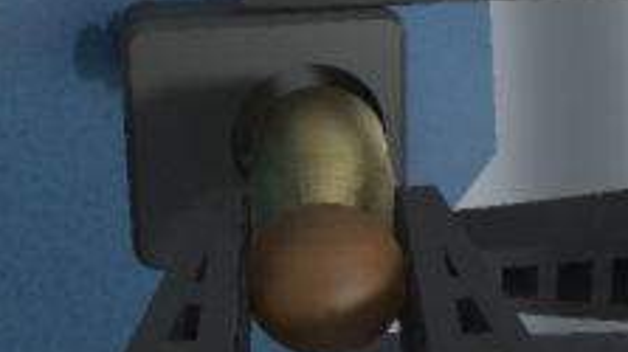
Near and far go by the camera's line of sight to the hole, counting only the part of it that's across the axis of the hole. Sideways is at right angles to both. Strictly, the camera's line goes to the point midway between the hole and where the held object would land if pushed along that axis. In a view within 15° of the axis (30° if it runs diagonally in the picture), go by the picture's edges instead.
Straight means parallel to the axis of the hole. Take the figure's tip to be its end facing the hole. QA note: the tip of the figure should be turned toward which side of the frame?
Left

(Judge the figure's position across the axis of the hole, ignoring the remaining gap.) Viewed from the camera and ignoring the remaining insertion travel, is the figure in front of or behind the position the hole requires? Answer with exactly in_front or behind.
in_front

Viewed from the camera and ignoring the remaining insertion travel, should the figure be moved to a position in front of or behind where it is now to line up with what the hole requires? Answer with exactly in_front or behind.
behind

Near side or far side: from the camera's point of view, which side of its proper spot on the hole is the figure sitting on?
Near side
